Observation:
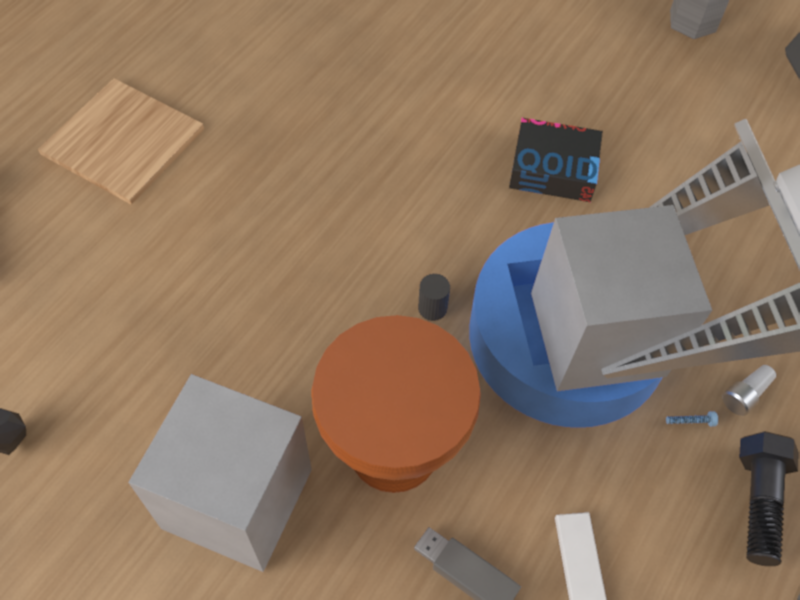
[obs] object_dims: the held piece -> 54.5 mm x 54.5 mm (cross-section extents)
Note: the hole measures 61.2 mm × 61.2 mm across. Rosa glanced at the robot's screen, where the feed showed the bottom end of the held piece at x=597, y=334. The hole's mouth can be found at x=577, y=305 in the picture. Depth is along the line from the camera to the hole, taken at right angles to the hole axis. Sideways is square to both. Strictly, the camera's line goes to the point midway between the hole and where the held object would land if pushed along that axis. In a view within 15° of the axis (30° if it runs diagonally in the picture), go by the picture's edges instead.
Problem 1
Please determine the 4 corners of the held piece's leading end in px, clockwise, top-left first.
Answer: x=531, y=293, x=634, y=281, x=666, y=377, x=557, y=391
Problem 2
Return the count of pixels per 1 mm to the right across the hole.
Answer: 2.0
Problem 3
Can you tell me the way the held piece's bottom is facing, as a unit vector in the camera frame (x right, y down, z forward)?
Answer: [-0.03, 0.50, 0.87]
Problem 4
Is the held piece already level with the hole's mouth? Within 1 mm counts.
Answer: No
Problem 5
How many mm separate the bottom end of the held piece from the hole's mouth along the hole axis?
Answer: 10.5 mm
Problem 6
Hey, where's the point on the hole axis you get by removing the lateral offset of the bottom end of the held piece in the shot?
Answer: x=581, y=295
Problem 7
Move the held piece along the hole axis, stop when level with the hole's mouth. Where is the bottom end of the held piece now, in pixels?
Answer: x=593, y=344
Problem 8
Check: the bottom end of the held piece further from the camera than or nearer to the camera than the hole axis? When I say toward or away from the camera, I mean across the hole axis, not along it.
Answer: Nearer
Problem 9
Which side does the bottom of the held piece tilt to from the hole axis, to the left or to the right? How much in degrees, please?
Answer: Left, 1°
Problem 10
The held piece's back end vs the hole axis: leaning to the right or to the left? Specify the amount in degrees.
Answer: Right, 1°
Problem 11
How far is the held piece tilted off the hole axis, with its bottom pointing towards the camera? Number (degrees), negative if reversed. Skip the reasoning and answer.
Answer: -1
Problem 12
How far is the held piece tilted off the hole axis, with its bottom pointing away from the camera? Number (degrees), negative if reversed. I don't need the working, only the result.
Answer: 1
